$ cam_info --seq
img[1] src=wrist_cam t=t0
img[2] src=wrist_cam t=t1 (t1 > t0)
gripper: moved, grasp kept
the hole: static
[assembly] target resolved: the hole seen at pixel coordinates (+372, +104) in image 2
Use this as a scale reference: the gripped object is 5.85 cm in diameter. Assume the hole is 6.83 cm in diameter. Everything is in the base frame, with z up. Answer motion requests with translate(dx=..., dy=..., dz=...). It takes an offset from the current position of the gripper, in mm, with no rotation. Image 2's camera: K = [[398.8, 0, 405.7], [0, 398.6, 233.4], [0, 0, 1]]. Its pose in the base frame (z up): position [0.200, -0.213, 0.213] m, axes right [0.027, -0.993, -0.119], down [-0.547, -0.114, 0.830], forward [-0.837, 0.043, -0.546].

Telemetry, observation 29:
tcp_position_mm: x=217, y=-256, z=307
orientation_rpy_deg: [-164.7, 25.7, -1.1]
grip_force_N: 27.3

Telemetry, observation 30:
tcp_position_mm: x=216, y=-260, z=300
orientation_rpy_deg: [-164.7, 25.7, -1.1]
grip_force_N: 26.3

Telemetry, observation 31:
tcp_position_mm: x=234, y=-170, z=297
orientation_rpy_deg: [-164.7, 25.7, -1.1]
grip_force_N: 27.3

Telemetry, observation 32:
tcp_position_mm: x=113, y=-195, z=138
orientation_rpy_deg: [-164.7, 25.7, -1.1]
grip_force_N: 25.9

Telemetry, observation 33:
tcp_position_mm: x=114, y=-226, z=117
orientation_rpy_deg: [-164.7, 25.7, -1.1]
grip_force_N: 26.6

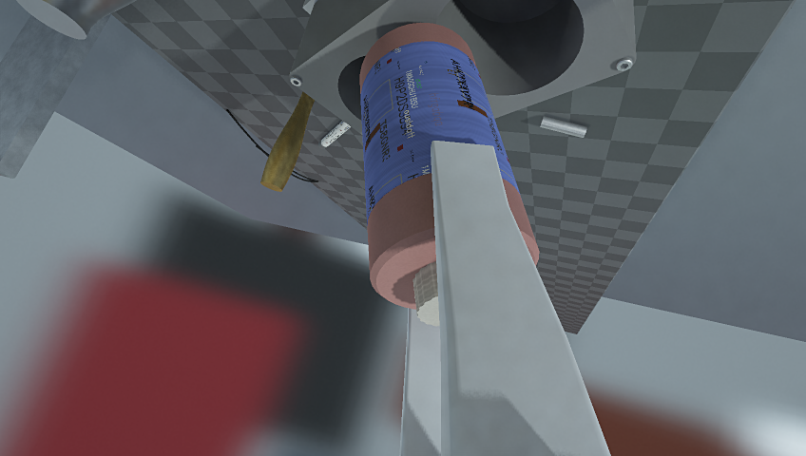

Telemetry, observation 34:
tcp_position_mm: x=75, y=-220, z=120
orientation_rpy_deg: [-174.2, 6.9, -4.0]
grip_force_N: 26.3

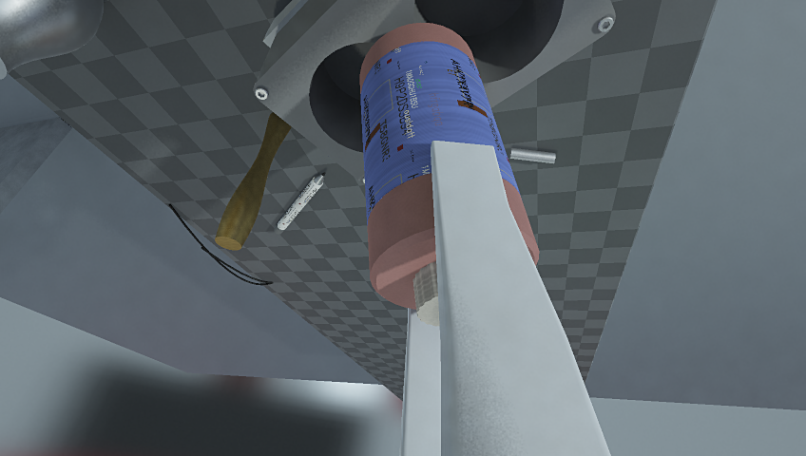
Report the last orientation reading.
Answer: [-174.2, 6.9, -4.0]
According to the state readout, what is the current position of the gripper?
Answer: x=75, y=-220, z=120
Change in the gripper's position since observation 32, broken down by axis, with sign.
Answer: x=-38, y=-25, z=-18
